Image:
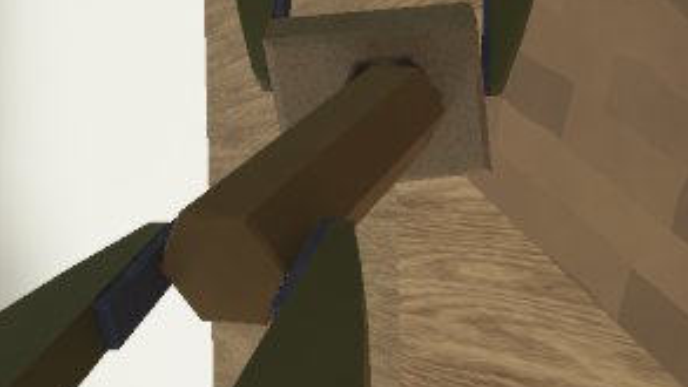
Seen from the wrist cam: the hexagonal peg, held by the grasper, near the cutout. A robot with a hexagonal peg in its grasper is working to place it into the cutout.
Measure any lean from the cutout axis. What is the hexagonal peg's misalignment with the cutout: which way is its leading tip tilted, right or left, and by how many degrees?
Right, 21 degrees
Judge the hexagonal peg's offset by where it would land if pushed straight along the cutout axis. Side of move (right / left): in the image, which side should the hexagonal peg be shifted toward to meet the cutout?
Left
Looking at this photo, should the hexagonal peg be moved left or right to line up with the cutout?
It should be moved left.
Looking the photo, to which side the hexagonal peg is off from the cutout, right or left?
Right
